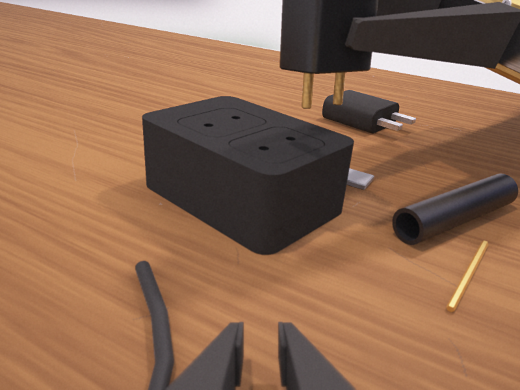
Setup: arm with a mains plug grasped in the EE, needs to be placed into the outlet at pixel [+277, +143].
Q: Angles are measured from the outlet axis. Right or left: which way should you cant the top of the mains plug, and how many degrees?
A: Right, 3 degrees
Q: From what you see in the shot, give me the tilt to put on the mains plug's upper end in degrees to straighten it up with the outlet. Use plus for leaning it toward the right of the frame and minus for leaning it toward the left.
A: 3°
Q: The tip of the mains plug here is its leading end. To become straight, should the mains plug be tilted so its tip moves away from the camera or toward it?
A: It should be tilted so its tip moves away from the camera.
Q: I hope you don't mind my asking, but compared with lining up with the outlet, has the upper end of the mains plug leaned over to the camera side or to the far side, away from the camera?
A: Far side
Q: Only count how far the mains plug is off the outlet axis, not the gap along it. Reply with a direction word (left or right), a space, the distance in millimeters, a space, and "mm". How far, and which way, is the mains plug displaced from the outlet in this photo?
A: right 18.3 mm
